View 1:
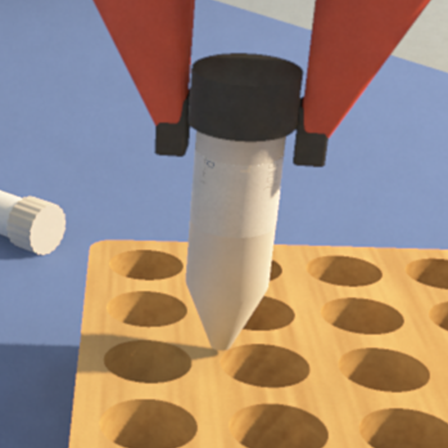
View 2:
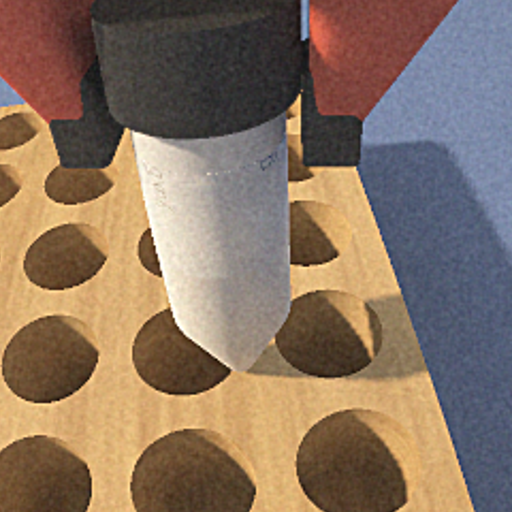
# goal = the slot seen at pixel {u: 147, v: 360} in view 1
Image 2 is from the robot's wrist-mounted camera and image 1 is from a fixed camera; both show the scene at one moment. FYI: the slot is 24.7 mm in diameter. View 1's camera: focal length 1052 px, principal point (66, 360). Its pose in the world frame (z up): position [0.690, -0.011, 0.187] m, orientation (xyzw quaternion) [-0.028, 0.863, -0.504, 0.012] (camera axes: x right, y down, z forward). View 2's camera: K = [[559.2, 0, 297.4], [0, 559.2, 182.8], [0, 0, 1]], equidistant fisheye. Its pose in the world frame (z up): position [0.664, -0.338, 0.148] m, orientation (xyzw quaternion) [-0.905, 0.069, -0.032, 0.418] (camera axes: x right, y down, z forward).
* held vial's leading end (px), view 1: (220, 345)
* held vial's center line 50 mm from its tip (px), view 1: (236, 179)
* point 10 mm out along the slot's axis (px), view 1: (149, 329)
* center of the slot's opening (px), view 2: (328, 331)
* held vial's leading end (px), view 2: (240, 361)
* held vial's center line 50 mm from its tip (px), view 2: (214, 173)
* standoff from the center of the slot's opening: 2.2 mm
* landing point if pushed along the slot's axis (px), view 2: (241, 366)
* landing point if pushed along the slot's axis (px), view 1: (219, 352)
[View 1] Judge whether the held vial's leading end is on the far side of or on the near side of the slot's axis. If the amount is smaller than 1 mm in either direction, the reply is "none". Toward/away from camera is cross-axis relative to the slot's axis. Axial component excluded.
far side
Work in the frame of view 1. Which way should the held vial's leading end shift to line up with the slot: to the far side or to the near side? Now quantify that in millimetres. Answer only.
near side, 7.8 mm
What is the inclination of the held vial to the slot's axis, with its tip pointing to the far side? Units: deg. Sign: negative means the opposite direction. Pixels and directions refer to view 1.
3
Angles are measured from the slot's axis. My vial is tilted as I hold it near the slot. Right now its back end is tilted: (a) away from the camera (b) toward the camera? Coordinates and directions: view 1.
b
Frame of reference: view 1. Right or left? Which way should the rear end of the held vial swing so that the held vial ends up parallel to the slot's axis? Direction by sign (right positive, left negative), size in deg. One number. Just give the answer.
0
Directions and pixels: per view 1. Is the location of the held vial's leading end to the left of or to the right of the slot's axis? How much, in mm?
right, 20.0 mm
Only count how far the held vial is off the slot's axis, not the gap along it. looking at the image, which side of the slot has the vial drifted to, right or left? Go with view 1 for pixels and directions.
right
